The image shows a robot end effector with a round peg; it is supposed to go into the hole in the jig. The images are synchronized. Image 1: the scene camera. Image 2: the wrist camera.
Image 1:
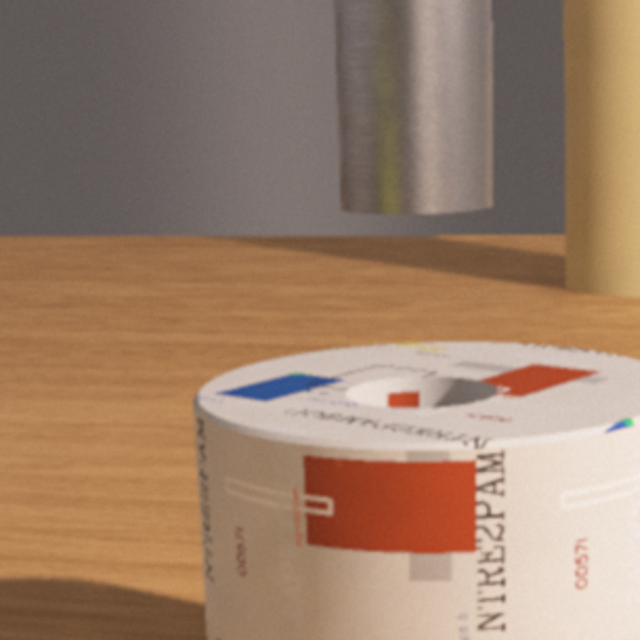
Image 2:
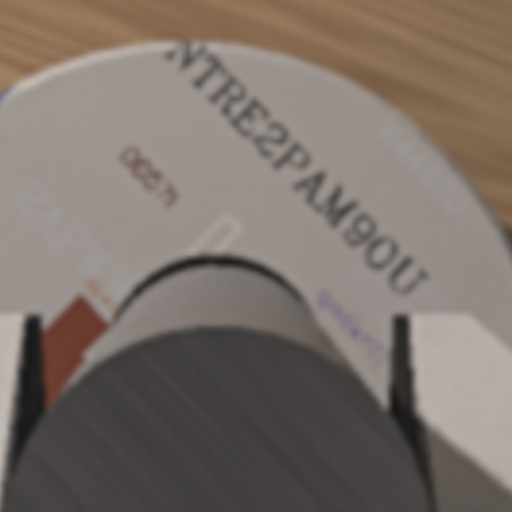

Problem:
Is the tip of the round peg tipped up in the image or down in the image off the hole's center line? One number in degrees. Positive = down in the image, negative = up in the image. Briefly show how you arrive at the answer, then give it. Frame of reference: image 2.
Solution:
Tip at (217, 389)
50 mm back along its center line: (217, 450)
If it were straight, that would be at (217, 449)
The difference has a component of 0.6 px down in the image
At about 16.32 px/mm, that's 0.6 / 16.32 = 0.0 mm
Its back end leans asin(0.0 / 50) = 0° that way
Final answer: 0

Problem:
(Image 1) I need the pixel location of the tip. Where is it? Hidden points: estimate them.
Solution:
(416, 207)

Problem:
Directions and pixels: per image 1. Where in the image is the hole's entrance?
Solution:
(421, 391)

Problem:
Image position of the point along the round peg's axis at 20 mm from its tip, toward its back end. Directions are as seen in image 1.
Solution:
(413, 48)

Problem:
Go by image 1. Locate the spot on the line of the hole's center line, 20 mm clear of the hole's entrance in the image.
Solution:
(418, 243)

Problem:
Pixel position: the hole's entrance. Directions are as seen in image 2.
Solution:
(215, 368)

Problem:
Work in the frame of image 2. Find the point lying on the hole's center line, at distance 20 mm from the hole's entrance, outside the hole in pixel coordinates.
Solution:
(214, 384)

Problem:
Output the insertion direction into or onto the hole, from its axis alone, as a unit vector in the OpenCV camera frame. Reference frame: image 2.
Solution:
[0.00, 0.16, 0.99]

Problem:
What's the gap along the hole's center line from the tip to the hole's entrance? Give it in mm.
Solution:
24.8 mm

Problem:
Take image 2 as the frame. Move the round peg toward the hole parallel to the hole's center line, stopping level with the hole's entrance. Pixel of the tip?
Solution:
(217, 369)

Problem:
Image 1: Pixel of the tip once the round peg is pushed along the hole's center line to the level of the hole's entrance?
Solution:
(420, 391)
